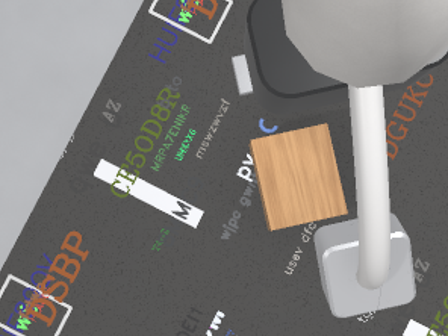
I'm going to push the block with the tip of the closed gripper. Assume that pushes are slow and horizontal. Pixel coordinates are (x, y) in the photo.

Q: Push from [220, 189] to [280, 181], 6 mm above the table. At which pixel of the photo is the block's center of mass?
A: [296, 178]

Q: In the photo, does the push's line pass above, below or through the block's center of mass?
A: Through it

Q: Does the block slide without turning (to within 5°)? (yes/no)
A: yes
